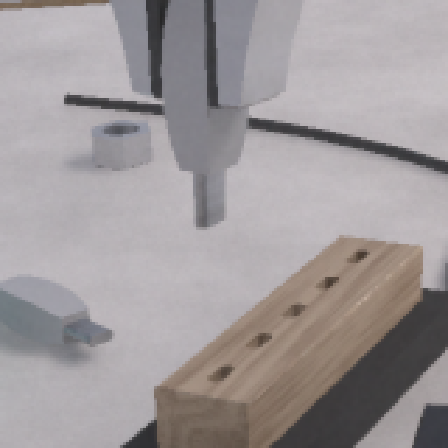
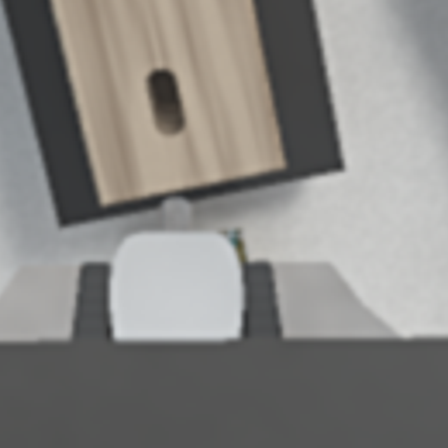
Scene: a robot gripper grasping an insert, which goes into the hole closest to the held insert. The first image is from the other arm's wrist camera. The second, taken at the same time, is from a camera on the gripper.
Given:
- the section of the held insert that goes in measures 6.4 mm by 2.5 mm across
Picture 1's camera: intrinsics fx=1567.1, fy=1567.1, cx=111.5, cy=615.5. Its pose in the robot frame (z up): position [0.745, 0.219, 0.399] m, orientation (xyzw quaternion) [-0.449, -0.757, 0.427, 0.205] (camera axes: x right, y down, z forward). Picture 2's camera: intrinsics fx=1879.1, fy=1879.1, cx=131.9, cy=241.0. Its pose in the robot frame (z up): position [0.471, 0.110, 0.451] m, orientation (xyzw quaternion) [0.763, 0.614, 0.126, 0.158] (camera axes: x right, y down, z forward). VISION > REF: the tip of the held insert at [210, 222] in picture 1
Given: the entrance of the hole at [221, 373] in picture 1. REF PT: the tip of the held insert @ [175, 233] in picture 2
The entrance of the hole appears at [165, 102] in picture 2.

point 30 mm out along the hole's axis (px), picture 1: [214, 202]
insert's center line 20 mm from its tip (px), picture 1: [206, 95]
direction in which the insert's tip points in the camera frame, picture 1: [0.06, 0.85, 0.52]
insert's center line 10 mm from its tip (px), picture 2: [176, 281]
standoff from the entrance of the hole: 27.3 mm
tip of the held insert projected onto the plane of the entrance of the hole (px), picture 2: [170, 119]
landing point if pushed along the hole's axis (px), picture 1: [216, 377]

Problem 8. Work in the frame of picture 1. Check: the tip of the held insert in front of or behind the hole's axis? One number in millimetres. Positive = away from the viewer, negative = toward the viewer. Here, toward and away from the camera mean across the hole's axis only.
-1.6

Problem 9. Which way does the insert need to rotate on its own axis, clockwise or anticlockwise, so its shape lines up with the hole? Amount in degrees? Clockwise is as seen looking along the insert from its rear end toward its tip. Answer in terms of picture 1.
anticlockwise, 11 deg

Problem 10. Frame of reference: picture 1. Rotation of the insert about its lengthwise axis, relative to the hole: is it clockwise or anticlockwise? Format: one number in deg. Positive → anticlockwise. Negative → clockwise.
-11

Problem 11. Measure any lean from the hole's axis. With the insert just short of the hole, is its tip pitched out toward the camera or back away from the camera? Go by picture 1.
Out toward the camera
